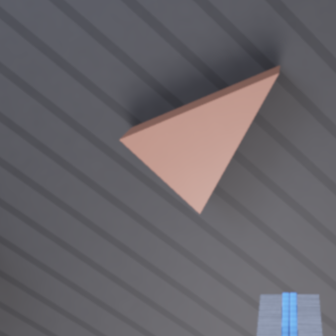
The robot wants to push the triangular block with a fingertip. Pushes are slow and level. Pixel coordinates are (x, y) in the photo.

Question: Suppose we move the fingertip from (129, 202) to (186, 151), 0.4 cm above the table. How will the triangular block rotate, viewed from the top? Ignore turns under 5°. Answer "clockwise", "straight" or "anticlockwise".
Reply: straight
